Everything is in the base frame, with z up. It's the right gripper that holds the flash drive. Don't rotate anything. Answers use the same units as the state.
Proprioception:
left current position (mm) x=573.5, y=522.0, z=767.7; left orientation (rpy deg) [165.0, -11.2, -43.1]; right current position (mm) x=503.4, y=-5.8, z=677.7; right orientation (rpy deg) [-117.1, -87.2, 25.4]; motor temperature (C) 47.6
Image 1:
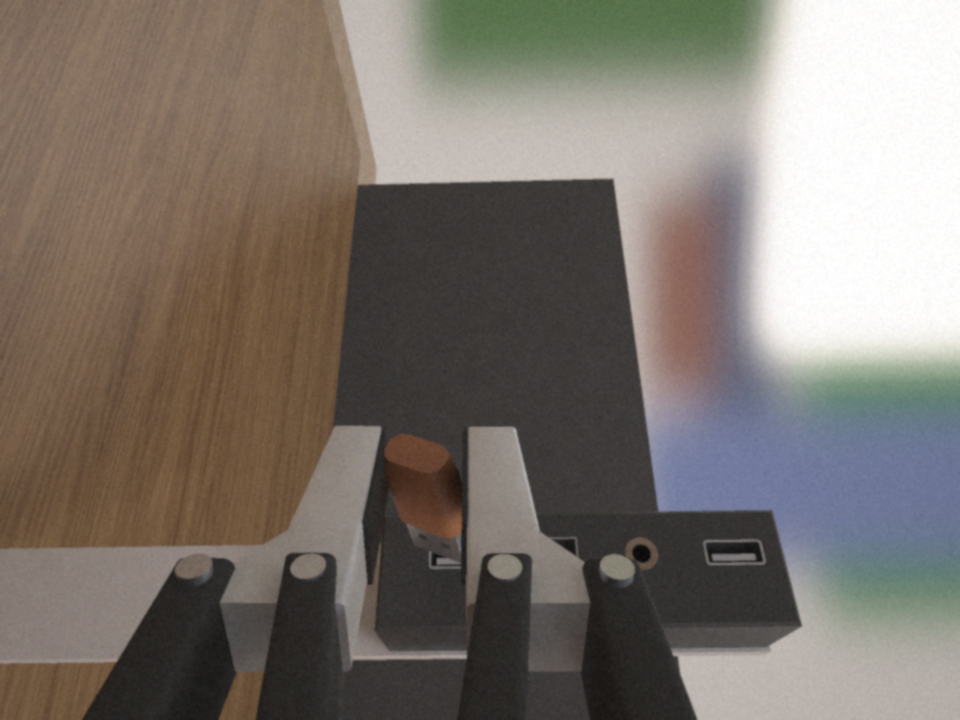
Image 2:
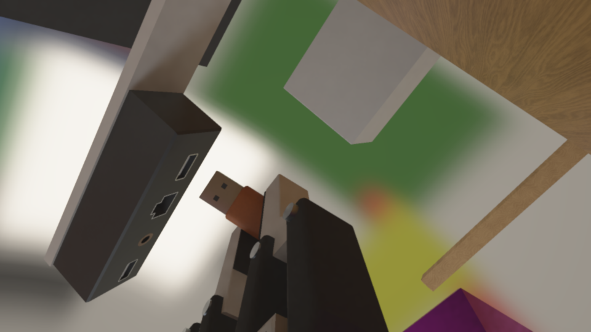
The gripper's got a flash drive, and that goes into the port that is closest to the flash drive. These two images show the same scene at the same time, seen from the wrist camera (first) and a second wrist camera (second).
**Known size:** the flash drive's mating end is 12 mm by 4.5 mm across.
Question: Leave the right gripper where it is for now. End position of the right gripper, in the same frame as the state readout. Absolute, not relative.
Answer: x=503.4, y=-5.8, z=677.7
